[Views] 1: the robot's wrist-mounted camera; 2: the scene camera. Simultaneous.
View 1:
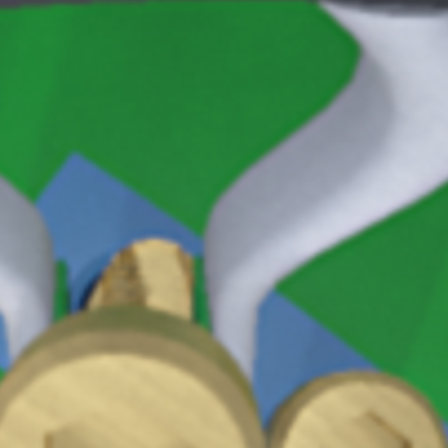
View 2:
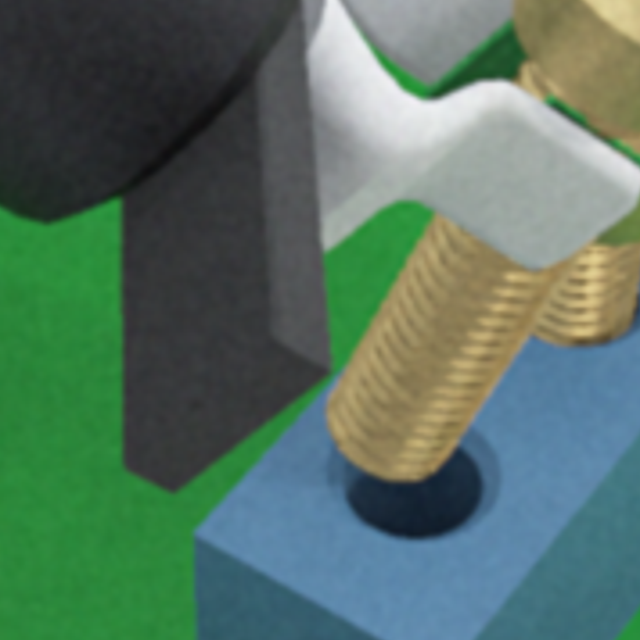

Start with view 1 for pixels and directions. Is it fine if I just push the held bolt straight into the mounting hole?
Not yet. Tilt the held bolt's rear end 3° right and 18° up in the image, pivoting on its tip. Shift the held bolt 3.5 mm left and 3.4 mm down in the image. Then slide it straight in.
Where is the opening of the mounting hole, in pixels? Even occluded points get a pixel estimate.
[130, 313]
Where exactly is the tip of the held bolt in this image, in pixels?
[153, 289]
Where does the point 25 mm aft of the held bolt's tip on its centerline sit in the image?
[145, 328]
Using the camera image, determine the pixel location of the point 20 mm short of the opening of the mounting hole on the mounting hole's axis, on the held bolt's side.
[129, 301]
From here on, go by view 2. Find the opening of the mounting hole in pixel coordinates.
[413, 473]
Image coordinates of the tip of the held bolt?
[385, 430]
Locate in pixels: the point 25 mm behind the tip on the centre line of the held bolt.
[466, 301]
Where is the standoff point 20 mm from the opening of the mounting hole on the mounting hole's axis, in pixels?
[424, 363]
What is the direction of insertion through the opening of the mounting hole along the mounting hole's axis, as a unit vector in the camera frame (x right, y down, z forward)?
[0.04, 0.60, 0.80]
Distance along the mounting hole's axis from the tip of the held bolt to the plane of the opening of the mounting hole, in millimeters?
4.0 mm
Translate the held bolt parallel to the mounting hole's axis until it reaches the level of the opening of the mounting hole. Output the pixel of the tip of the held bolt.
[384, 451]
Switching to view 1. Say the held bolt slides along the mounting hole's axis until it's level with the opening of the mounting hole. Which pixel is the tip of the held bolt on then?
[152, 292]
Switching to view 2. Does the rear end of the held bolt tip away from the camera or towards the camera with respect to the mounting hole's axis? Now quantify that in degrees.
1° towards
